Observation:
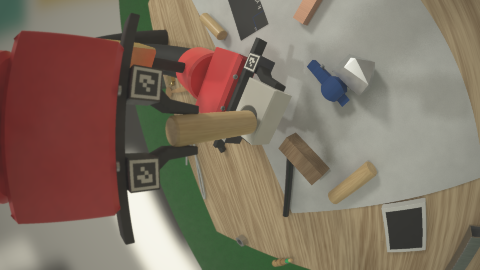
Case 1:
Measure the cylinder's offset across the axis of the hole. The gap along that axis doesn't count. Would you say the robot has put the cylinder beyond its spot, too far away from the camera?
No

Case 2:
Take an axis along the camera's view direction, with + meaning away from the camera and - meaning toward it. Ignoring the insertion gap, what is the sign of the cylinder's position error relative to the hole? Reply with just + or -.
-

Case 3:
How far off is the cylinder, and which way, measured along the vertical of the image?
3.9 mm toward the bottom

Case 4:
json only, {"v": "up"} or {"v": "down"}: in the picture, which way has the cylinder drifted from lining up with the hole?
{"v": "down"}

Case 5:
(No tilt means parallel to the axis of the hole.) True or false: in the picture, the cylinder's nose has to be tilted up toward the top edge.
False
